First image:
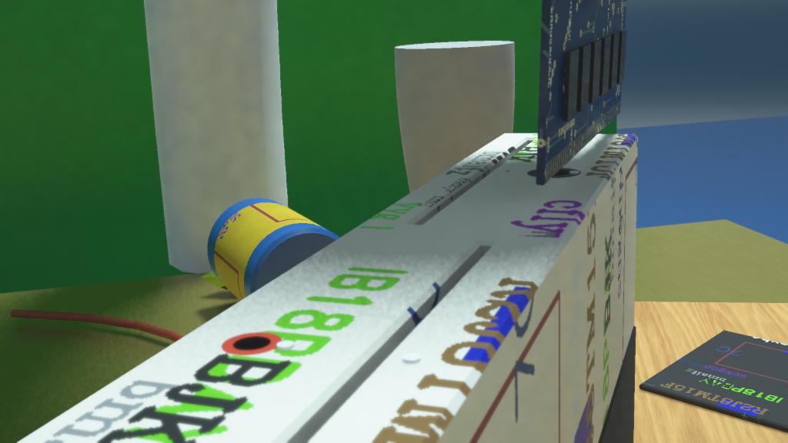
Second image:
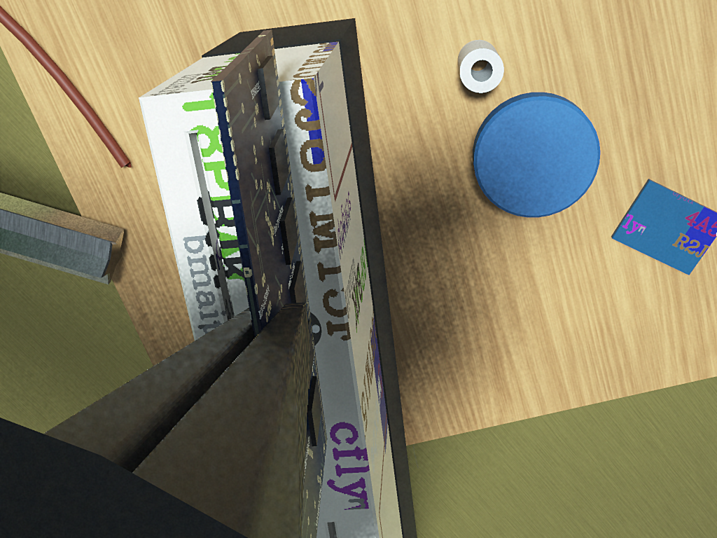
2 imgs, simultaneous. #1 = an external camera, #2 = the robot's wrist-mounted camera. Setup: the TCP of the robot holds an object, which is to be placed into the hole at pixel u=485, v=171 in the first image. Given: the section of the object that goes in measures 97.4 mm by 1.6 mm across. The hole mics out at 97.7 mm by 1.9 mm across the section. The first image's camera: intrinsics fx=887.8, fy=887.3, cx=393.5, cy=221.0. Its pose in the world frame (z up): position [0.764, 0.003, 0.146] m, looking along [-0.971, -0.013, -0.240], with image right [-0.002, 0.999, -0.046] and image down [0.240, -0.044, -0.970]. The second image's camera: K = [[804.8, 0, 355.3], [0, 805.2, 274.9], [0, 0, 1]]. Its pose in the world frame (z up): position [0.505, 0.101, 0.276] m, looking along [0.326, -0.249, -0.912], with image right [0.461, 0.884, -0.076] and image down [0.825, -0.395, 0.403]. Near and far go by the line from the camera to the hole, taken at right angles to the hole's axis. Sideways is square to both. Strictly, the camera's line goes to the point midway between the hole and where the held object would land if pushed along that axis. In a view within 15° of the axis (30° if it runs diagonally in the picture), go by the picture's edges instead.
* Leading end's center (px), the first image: [586, 141]
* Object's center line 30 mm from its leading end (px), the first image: [592, 12]
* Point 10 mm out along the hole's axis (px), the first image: [484, 127]
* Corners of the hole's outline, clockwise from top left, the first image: [413, 220], [525, 139], [532, 139], [423, 220]
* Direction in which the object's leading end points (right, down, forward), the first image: [0.01, 0.96, 0.26]
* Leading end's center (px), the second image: [299, 256]
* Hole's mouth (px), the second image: [233, 334]
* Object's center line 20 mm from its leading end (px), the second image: [289, 295]
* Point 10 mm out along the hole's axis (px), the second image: [224, 355]
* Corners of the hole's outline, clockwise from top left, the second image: [189, 144], [198, 143], [269, 492], [262, 492]
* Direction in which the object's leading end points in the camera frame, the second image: [0.03, -0.41, 0.91]
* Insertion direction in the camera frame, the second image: [0.08, -0.40, 0.91]
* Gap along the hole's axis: 4 mm
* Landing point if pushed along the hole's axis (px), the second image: [301, 250]
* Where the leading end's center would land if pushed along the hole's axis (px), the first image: [586, 157]
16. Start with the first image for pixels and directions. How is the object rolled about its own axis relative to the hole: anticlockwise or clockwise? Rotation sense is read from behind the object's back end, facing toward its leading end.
Clockwise
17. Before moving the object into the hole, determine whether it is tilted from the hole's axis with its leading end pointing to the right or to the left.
Left
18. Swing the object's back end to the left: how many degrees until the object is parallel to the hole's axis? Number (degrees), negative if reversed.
2.3
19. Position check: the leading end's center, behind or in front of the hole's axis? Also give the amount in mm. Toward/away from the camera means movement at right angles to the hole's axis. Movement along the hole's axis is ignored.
Behind, 16 mm
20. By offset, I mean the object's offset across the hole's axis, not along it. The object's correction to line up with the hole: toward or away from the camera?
Toward
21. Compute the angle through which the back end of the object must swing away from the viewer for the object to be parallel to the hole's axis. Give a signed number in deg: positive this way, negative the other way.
1.1
